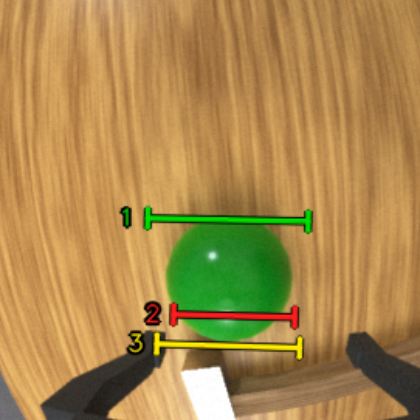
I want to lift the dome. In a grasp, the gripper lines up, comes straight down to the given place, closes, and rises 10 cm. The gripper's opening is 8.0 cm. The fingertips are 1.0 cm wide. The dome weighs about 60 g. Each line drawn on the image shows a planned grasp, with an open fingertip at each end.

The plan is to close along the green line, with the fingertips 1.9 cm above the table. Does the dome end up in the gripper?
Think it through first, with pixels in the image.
Open fingertips: [147, 218] and [308, 221]
Way in: clear.
Between the pads: nothing. They close 0.1 cm to the side of it.
Answer: No.
